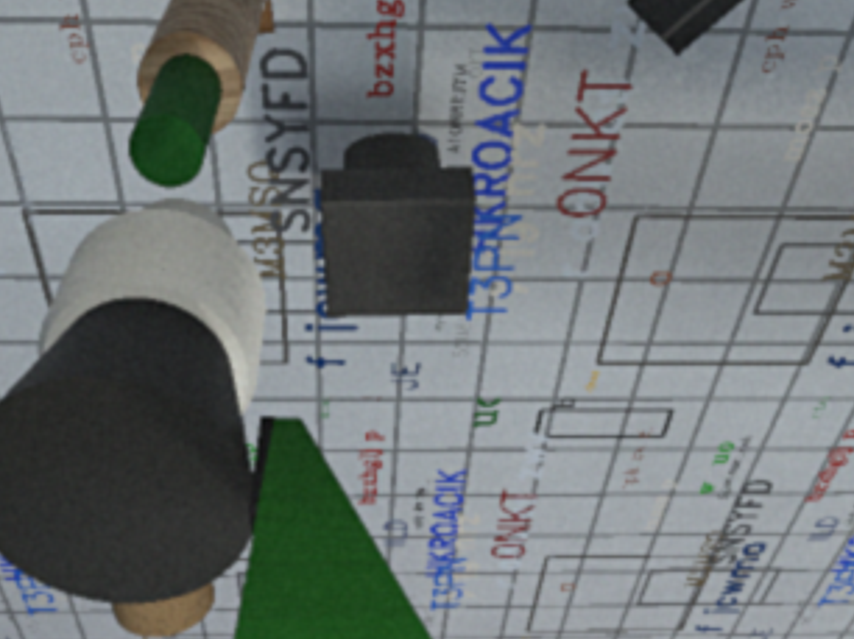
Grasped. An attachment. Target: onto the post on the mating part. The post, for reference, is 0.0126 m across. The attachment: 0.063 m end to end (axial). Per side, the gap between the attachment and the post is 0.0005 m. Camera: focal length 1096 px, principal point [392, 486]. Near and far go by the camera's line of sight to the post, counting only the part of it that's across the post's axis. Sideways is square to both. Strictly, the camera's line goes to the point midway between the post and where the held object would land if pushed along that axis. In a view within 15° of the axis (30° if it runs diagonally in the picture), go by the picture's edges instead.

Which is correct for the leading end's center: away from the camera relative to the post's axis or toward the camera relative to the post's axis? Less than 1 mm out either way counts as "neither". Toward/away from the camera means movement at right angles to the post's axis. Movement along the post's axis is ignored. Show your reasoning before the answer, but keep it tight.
Leading end at [181, 249], post at [166, 152]
Gap along the axis ≈ 17.7 mm
Pushed straight on, it lands at [193, 203]
Its miss has a component of 38.7 px away from the camera
Scale that way ≈ 5.48 px/mm
Offset = 38.7 / 5.48 = 7.1 mm
So: Away
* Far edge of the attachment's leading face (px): [165, 295]
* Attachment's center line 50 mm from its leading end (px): [130, 431]
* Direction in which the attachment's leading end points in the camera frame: [-0.03, -0.62, 0.78]
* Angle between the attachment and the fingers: 0°
